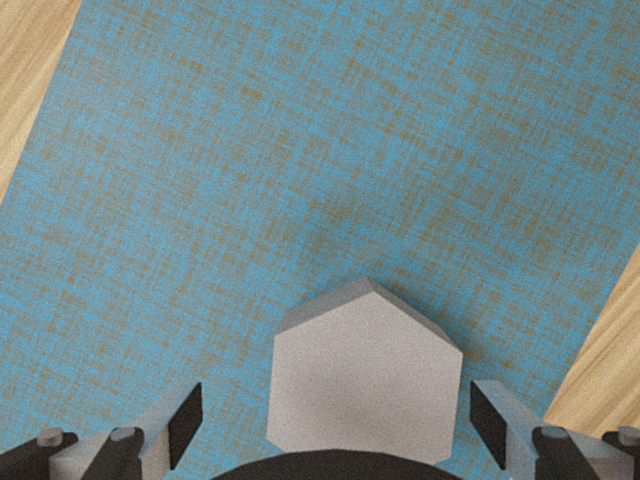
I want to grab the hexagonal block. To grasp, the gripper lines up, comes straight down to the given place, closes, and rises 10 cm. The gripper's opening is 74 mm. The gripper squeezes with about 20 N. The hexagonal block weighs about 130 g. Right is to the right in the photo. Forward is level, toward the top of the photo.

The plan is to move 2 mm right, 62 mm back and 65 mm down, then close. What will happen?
A finger catches its edge, and pushes it aside.

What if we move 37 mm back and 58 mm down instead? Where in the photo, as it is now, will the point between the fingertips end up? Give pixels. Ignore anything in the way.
[333, 424]

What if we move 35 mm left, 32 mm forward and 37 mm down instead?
[235, 267]

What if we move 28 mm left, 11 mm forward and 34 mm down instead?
[253, 326]

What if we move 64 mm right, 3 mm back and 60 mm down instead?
[490, 343]

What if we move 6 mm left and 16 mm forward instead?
[314, 344]

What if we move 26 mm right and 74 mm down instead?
[391, 326]
